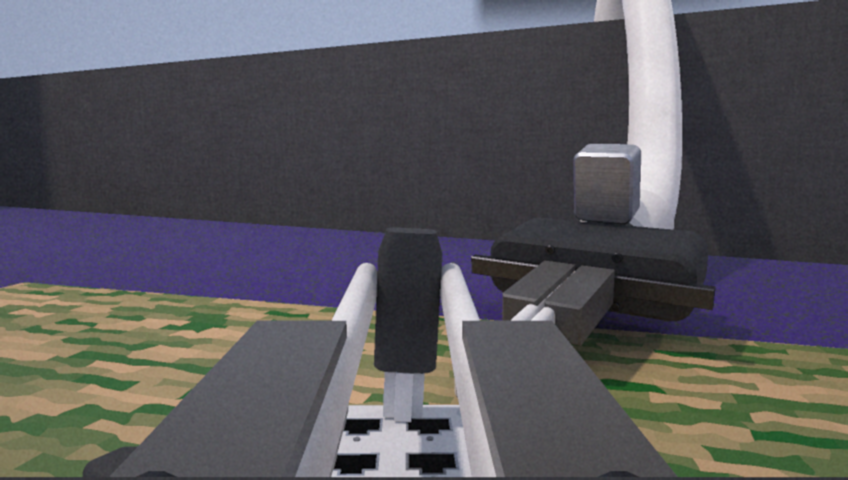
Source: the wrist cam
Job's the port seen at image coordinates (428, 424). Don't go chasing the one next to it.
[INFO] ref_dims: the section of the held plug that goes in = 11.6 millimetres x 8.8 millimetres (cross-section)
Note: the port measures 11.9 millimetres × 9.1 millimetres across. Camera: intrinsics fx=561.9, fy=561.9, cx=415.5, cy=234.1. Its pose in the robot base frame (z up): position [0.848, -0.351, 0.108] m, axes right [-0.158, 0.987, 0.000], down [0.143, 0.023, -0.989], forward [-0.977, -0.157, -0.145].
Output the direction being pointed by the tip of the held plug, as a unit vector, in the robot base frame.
[0.00, -0.05, -1.00]

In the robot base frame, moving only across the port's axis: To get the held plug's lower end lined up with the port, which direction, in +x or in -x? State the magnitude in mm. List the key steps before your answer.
Move right ≈ 7.7 mm, along [-0.16, 0.99, 0.00]
Move away from the camera ≈ -6.2 mm, along [-0.99, -0.16, 0.00]
x: 7.7 × -0.16 + -6.2 × -0.99 = 4.9 mm
So: +x, 4.9 mm

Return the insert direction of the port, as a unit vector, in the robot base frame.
[0.00, 0.00, -1.00]

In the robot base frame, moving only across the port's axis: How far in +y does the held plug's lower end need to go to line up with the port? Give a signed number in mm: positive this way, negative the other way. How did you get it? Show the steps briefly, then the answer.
Move right ≈ 7.7 mm, along [-0.16, 0.99, 0.00]
Move away from the camera ≈ -6.2 mm, along [-0.99, -0.16, 0.00]
y: 7.7 × 0.99 + -6.2 × -0.16 = 8.6 mm
So: 8.6

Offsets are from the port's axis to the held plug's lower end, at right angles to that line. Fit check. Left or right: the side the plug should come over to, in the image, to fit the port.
Right

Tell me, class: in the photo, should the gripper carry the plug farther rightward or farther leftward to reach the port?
It should carry it farther rightward.

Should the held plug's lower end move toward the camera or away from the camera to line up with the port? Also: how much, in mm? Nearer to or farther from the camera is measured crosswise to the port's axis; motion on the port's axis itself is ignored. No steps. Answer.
toward, 6.2 mm

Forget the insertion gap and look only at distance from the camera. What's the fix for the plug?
Move it toward the camera.

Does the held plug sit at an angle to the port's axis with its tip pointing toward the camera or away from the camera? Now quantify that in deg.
away, 1 degree
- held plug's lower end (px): [402, 413]
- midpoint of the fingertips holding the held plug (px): [408, 282]
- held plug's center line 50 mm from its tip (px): [410, 249]
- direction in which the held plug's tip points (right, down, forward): [-0.05, 0.99, 0.16]
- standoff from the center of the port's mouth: 0.4 mm
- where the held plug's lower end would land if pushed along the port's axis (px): [402, 414]
